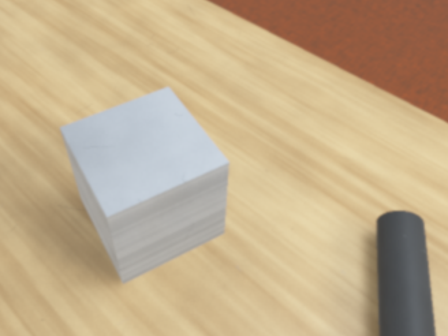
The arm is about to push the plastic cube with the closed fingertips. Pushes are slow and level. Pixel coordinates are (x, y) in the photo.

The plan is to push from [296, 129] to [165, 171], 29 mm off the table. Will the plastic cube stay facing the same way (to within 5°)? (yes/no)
yes
